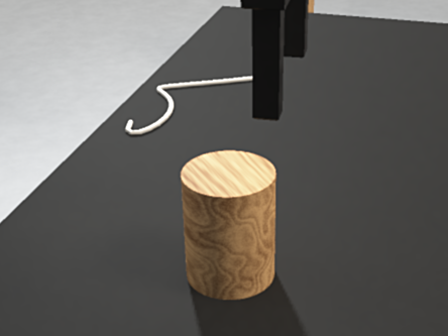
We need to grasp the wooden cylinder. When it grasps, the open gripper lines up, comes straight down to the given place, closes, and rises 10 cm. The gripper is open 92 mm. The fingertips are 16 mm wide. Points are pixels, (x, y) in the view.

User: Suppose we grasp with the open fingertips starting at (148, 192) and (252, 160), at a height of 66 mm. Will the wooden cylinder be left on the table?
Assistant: Yes.
